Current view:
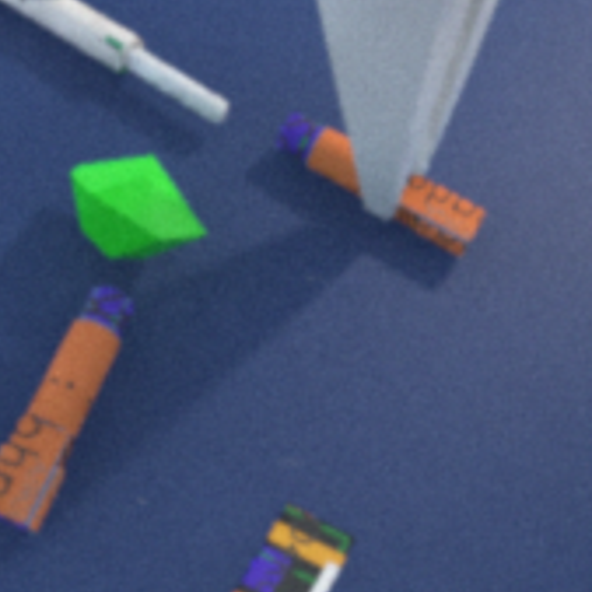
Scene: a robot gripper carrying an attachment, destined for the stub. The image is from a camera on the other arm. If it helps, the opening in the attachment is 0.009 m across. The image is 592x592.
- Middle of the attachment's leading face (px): (287, 129)
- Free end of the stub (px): (224, 115)
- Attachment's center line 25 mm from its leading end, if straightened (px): (346, 167)
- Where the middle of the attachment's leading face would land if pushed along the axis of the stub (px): (241, 101)
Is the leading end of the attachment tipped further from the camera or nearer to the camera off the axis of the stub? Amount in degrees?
3 deg nearer
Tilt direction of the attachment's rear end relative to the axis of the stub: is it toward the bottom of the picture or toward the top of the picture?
Up
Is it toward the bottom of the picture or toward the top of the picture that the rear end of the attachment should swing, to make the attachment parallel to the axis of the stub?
Down
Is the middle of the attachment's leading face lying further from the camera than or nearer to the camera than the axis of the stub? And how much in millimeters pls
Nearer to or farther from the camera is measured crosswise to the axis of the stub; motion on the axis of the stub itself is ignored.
Hard to tell from this view: somewhere between 5.0 mm further and 19.0 mm further. I'd look again from closer, or from another side.
